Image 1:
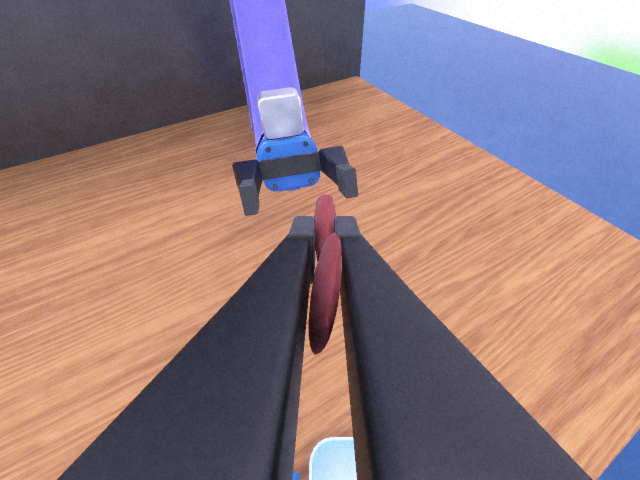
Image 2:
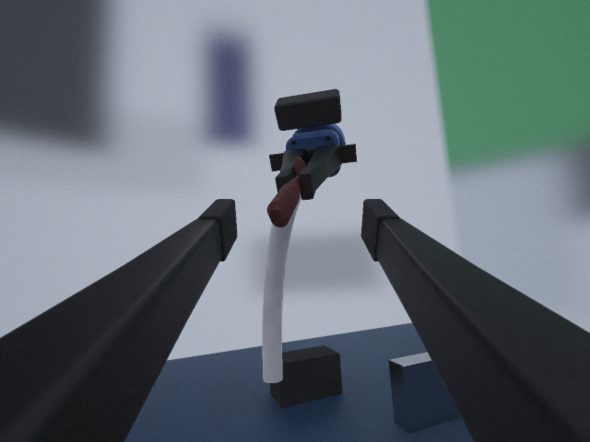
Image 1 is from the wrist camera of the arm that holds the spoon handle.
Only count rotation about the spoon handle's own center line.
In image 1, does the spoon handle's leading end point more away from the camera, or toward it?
away
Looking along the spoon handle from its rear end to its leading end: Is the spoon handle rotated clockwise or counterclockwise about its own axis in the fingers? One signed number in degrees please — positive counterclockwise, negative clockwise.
-13.2
